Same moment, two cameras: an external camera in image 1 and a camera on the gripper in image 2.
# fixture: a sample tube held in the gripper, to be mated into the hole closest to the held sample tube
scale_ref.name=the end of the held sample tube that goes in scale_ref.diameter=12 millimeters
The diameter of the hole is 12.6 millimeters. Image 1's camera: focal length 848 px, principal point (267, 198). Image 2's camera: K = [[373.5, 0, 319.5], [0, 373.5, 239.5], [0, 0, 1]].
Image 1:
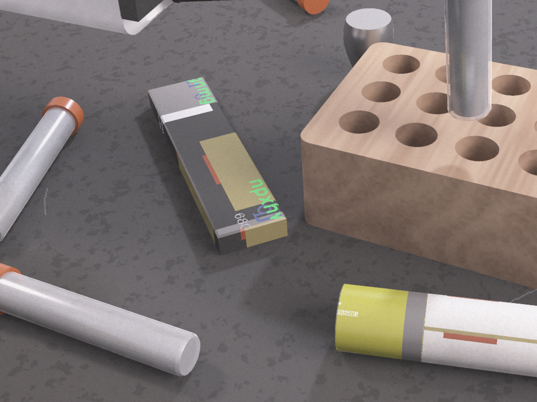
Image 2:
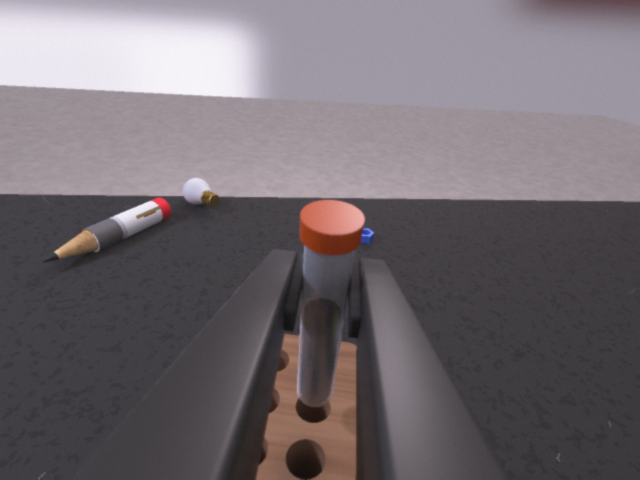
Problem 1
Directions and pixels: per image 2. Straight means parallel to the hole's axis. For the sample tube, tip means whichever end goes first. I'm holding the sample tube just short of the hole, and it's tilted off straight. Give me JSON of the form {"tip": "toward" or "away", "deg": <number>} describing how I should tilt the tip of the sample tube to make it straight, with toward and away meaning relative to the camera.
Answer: {"tip": "toward", "deg": 5.5}
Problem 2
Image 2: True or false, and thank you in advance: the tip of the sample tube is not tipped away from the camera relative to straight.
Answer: False
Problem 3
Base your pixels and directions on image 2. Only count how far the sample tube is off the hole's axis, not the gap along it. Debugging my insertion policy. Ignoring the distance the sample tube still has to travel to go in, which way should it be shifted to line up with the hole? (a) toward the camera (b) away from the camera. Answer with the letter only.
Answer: b
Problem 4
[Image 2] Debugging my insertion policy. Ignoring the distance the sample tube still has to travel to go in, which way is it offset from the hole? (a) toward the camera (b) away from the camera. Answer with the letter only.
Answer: a
